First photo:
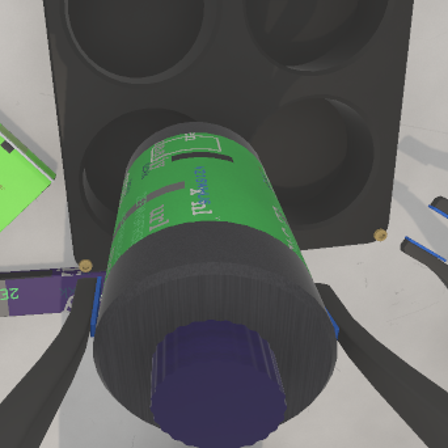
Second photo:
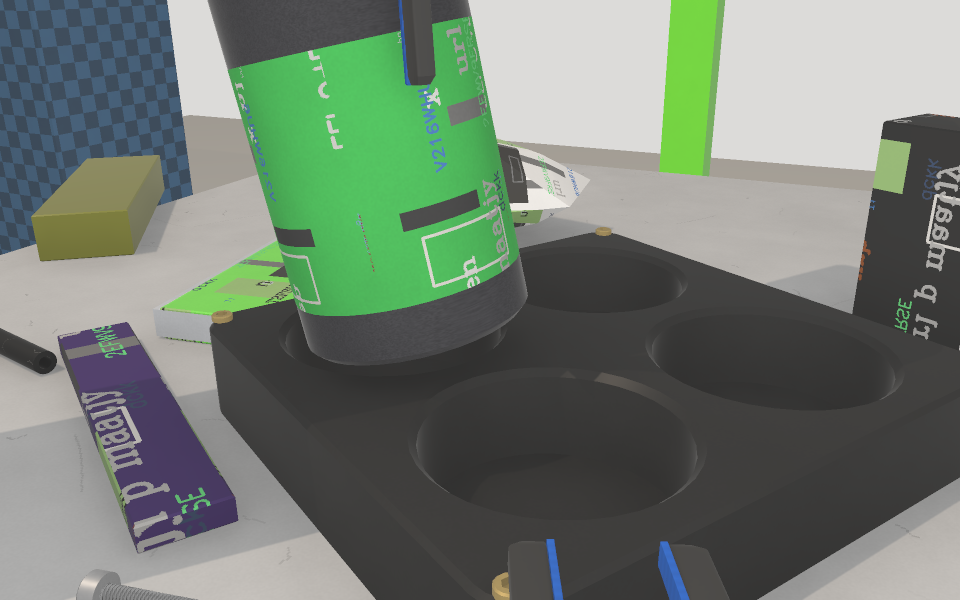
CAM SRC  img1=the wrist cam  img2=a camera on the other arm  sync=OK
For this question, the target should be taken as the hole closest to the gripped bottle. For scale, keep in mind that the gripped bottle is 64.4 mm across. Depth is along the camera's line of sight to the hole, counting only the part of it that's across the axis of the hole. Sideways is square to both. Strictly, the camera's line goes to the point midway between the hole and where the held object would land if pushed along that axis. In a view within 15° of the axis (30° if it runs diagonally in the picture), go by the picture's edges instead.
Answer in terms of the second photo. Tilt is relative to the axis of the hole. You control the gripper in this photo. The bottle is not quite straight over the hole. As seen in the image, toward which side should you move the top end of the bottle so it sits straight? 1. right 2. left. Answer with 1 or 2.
1

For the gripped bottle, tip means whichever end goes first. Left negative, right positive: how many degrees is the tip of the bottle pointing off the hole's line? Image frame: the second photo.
11°

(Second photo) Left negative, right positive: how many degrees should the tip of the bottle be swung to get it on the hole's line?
-11°

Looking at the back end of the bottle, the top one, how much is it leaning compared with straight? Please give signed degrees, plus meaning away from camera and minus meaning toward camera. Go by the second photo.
+4°

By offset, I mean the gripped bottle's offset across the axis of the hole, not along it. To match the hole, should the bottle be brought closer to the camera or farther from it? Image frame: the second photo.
Farther

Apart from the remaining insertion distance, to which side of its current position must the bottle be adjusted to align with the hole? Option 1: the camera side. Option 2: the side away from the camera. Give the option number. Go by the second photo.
2

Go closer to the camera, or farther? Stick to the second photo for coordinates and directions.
Farther.

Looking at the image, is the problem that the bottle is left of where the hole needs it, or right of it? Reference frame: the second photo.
It's right of it.

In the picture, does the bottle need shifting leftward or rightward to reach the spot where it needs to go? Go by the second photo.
It needs shifting leftward.
